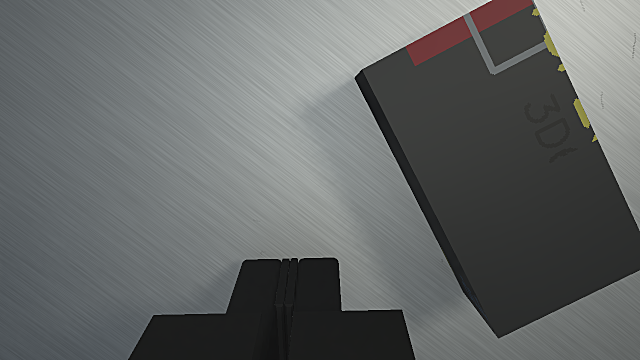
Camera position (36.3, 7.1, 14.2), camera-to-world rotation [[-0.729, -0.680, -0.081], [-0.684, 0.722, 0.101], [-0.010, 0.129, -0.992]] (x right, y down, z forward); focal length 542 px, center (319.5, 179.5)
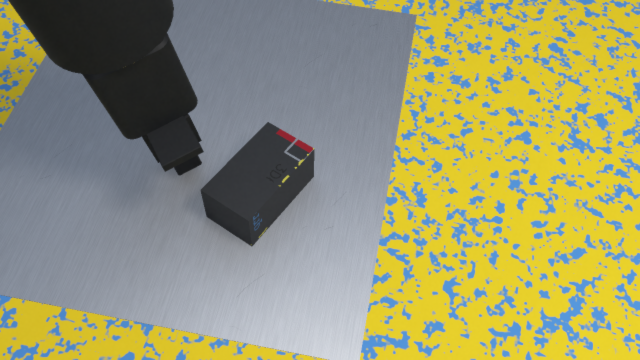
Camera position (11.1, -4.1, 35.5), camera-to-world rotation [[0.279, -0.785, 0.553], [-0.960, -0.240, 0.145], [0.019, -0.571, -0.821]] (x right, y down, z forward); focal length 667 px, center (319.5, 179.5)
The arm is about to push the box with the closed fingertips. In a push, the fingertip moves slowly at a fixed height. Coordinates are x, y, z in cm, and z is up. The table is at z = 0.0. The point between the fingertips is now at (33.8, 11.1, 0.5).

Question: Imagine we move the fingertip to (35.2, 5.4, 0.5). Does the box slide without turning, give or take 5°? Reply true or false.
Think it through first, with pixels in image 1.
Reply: The push goes from (291, 287) to (405, 89).
In image 1, it goes mostly up.
The center of mass is at (489, 161). Projected to the push's height, it's at (478, 157).
The push's line passes left of the center of mass.
Pushing up, left of the center of mass, turns it clockwise.
Answer: false
